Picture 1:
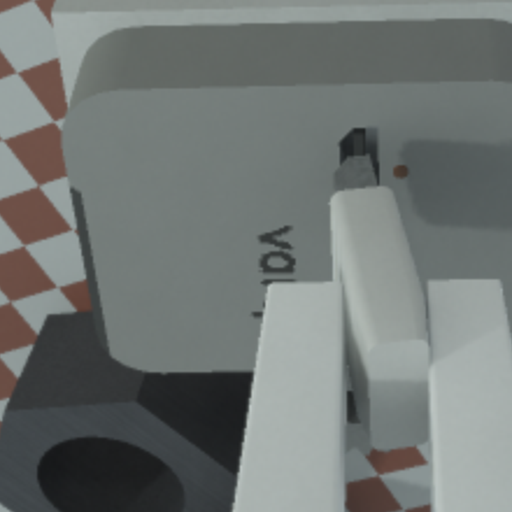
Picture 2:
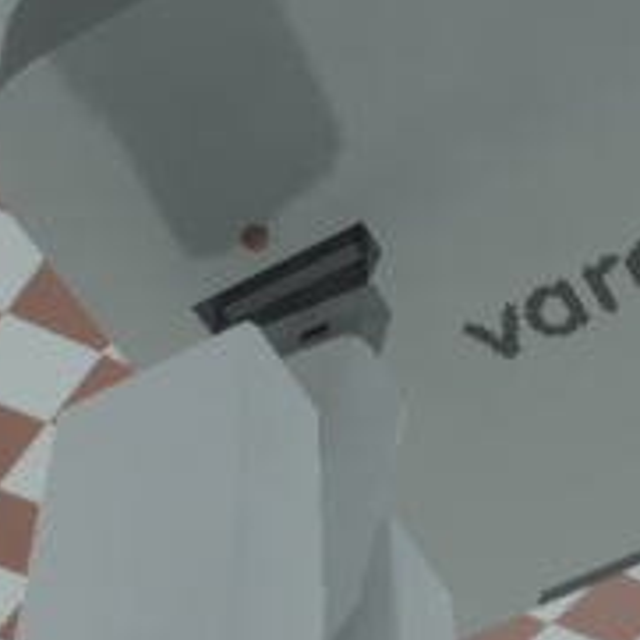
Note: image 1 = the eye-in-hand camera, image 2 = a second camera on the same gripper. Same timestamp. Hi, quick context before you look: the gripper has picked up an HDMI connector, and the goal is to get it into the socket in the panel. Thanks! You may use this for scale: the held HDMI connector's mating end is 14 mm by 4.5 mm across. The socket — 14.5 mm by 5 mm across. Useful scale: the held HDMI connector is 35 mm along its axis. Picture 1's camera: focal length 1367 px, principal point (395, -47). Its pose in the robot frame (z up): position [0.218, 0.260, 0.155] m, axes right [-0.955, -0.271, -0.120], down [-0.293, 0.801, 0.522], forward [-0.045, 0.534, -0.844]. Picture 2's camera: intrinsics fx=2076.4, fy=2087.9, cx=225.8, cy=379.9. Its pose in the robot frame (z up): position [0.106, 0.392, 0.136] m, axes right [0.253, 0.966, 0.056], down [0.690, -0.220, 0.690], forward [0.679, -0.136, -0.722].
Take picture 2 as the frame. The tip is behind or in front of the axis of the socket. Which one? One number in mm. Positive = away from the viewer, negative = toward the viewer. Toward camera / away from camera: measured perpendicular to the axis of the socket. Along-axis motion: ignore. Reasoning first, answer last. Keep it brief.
Picture 2: tip at (303, 339), socket at (292, 288)
Picture 1: tip at (352, 203), socket at (359, 171)
Let g be the gap along the axis, d the offset away from picture 2's camera, and s the offset to the right in picture 2
s ≈ 0.7 mm
In picture 2 it looks 3.6 mm out along the axis: 0.57 g + 0.82 d = 3.6
In picture 1 it looks 3.9 mm out along the axis: 0.65 g - 0.35 d + 0.67 s = 3.9
Solving: g = 5.6 mm, d = 0.5 mm
Answer: 0.5
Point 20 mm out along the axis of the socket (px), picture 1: (359, 285)
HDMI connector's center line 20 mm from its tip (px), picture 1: (377, 302)
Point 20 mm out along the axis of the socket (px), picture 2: (294, 462)
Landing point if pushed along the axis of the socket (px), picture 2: (302, 295)
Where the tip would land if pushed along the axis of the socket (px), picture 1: (353, 174)
